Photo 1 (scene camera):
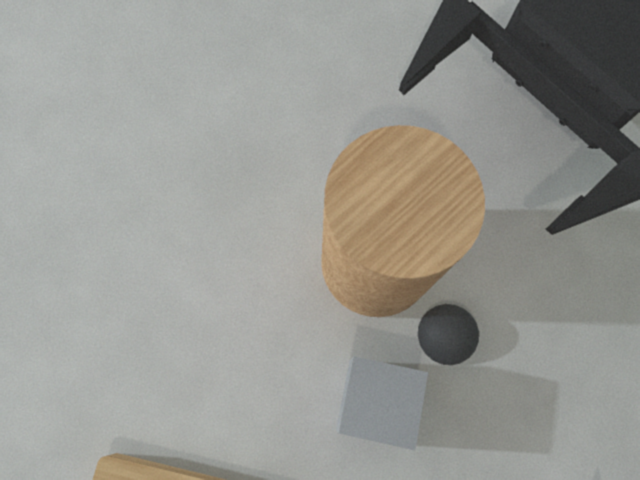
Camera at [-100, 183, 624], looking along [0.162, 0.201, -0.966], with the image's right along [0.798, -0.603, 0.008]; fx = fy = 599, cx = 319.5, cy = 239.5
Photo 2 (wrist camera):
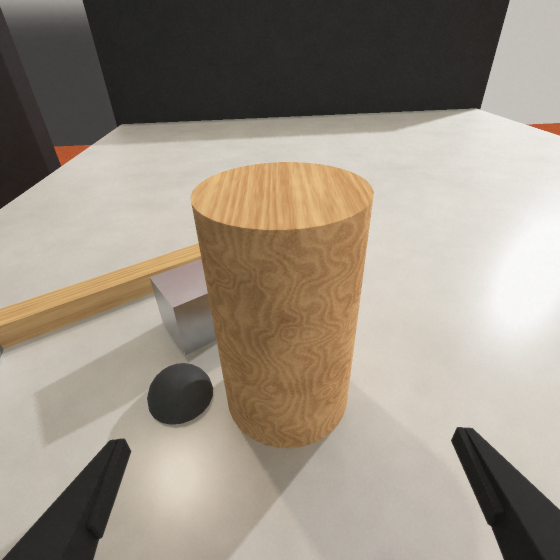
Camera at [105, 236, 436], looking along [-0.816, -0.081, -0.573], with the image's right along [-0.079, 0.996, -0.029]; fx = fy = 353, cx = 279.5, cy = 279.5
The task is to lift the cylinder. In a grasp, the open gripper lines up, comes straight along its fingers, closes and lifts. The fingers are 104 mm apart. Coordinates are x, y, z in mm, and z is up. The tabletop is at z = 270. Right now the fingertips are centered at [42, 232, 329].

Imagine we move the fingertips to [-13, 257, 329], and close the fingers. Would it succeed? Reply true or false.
false

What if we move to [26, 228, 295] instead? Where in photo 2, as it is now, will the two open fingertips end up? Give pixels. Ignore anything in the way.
[159, 453] and [410, 444]
